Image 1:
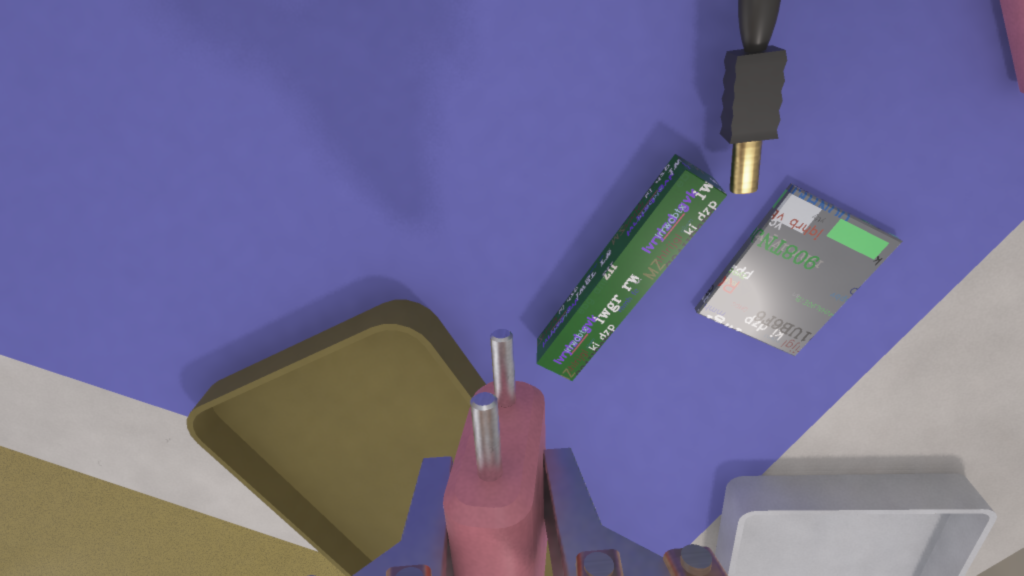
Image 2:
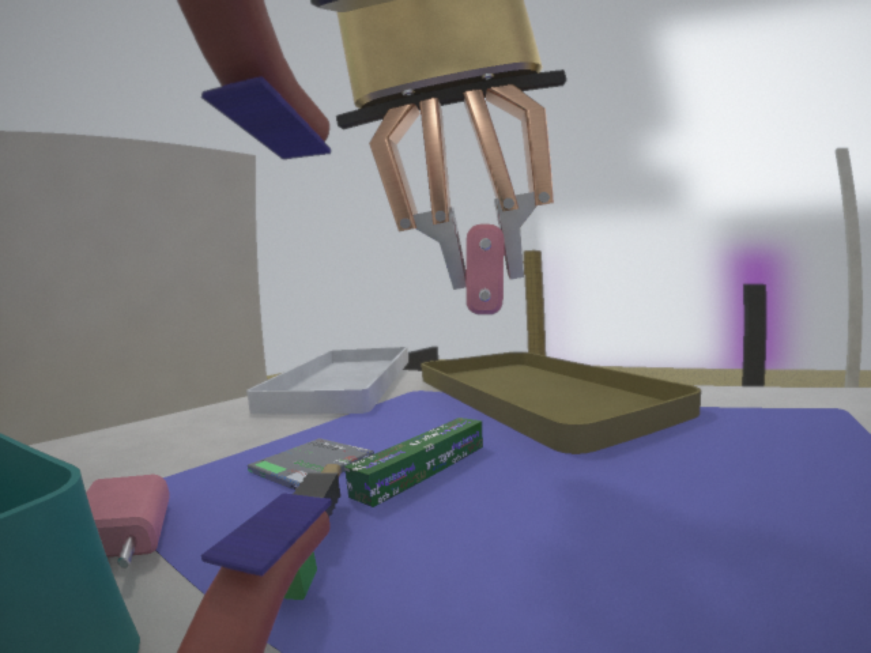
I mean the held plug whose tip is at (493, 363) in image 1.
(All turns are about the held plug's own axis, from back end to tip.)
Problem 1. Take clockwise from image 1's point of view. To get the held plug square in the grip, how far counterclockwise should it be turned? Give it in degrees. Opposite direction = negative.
11
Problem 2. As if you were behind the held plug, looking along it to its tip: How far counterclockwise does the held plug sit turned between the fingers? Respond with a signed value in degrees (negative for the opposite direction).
11
